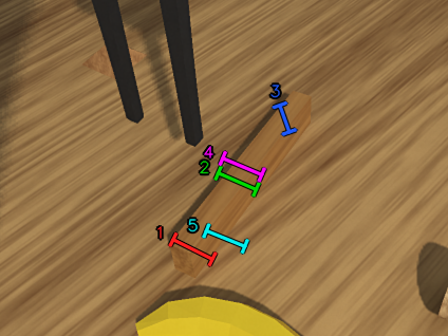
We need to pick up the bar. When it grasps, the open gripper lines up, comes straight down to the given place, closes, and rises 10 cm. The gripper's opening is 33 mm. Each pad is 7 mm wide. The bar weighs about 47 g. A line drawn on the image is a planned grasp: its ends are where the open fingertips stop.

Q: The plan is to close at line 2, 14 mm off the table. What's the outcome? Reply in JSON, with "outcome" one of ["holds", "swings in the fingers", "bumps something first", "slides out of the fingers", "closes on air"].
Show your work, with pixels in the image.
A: Open fingertips: (218, 173) and (256, 189)
Way in: clear.
The fingers overlap it by 14 mm from their tips.
Width at the pads: 15 mm
Once gripped, the pads press on it head-on.
Weight: about 47 g
Center of mass: (248, 176), 9 mm horizontally from the middle of where it's gripped
The pads can hold that.
Answer: {"outcome": "holds"}
